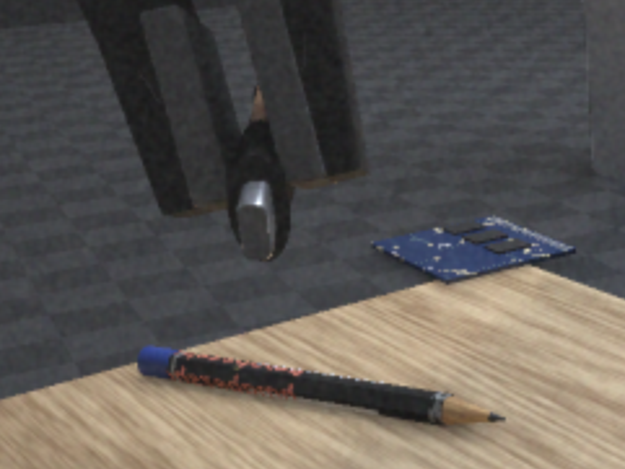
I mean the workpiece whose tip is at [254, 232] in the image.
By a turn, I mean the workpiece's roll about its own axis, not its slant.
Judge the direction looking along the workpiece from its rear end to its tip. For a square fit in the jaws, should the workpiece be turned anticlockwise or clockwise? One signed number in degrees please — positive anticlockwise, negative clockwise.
-9.2

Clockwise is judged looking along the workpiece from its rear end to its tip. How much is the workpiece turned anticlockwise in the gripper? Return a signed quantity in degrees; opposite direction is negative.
9.2

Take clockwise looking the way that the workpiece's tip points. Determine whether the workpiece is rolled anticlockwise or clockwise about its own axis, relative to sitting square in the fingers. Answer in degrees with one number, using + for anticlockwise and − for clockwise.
9.2

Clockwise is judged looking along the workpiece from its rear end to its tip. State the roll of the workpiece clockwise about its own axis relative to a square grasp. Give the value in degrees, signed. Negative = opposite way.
-9.2
